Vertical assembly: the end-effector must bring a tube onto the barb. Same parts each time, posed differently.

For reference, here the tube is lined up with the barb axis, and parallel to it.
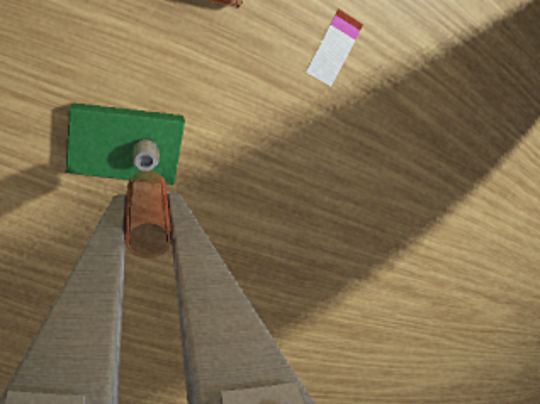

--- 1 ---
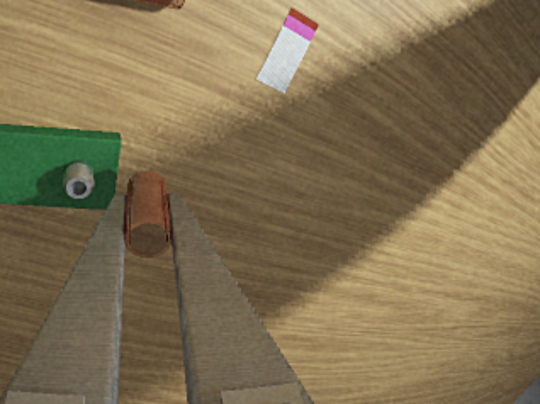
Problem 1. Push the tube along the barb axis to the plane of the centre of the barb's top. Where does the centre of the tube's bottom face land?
(146, 185)

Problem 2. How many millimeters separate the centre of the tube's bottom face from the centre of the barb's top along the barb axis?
2 mm

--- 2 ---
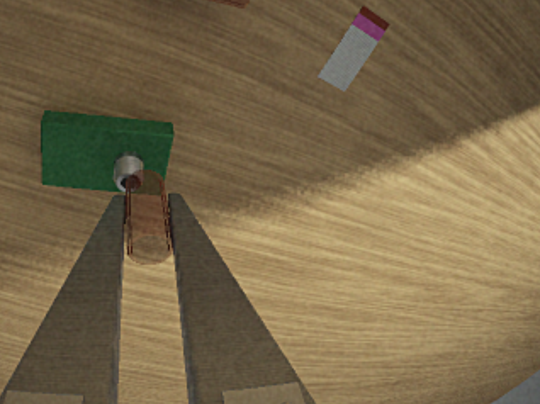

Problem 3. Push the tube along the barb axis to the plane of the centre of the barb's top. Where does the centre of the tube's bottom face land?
(144, 182)

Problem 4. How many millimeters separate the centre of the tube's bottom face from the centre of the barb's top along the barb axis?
2 mm

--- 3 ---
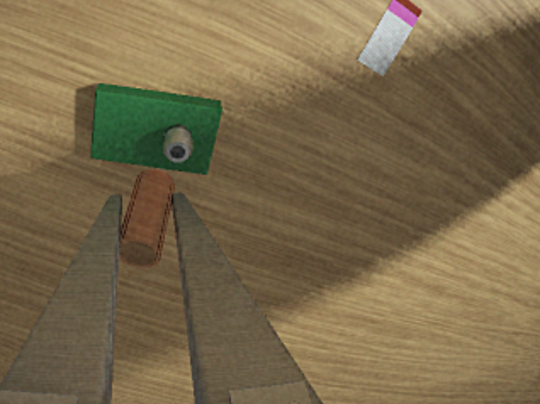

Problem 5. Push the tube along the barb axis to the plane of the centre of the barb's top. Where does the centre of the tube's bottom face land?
(156, 167)

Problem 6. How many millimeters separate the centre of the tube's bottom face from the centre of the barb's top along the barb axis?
13 mm

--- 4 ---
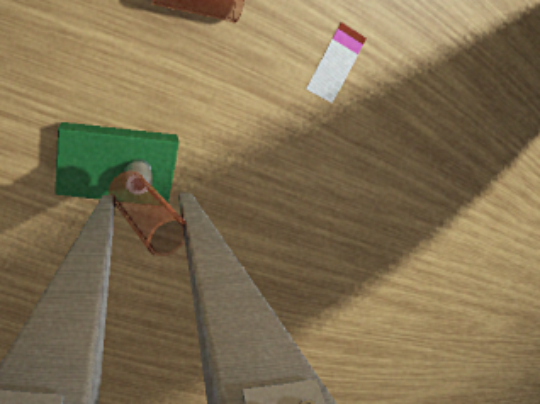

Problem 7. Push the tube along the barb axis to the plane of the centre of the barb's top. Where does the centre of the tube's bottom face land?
(127, 173)

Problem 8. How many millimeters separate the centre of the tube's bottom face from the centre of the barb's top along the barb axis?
14 mm

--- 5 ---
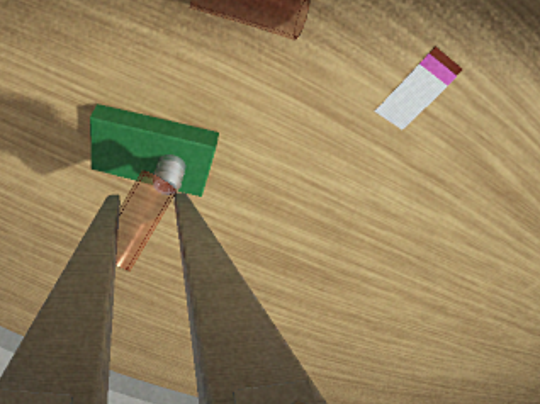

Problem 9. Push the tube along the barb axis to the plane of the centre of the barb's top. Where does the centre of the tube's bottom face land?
(163, 167)

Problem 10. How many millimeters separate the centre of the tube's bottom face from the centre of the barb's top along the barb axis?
8 mm

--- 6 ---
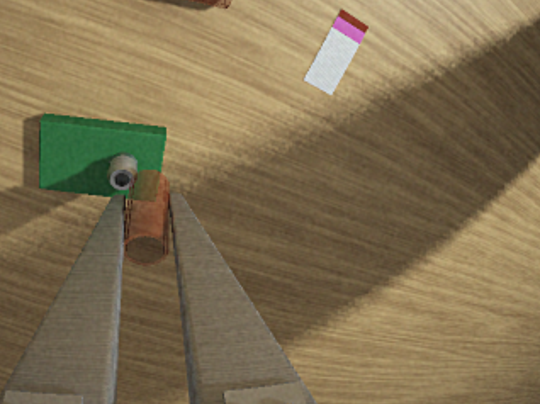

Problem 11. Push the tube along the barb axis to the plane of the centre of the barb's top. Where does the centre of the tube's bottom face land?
(149, 178)

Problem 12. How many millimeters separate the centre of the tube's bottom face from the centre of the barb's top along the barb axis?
6 mm

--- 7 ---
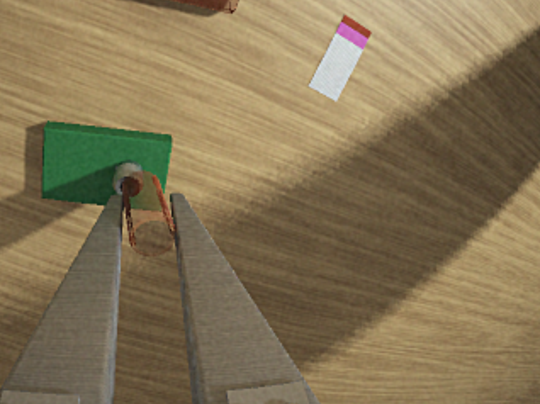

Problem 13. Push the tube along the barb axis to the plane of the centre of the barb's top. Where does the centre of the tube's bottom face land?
(141, 186)

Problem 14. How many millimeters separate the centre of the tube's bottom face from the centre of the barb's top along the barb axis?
1 mm
